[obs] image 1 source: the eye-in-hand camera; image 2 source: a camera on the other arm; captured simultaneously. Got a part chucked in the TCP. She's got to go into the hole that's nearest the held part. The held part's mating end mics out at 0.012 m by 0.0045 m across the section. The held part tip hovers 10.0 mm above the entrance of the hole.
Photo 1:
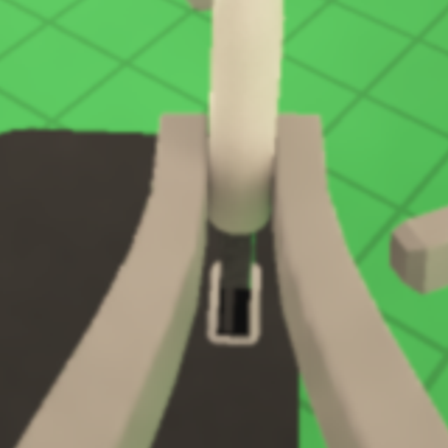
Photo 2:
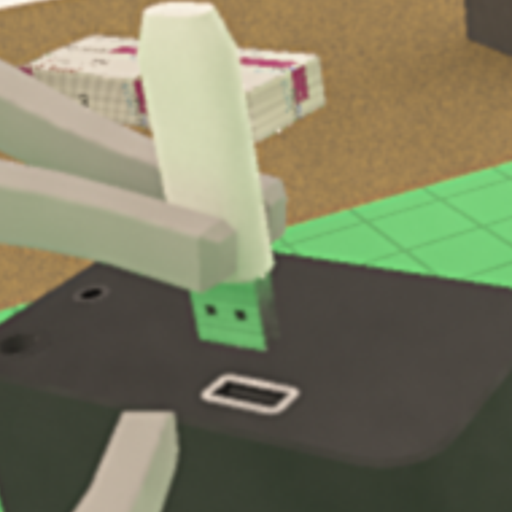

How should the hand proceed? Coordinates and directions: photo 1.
It's lined up and straight, so slide it straight in.
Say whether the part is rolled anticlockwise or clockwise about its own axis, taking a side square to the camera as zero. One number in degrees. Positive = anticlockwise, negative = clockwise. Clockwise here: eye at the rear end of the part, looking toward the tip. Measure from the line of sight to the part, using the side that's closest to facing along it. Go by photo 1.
1.7
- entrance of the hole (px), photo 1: (234, 301)
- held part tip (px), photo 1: (235, 255)
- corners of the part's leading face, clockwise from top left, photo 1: (220, 223), (251, 224), (251, 290), (218, 289)
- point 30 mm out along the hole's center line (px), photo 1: (237, 153)
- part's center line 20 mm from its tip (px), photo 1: (240, 153)
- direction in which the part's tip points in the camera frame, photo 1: [-0.03, 0.83, 0.56]
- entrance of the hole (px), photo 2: (250, 394)
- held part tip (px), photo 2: (240, 338)
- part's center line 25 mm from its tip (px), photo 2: (212, 188)
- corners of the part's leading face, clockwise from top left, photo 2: (199, 339), (215, 325), (281, 336), (265, 351)
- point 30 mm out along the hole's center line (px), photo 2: (219, 218)
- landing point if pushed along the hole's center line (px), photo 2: (249, 393)
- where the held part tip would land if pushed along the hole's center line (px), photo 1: (234, 302)
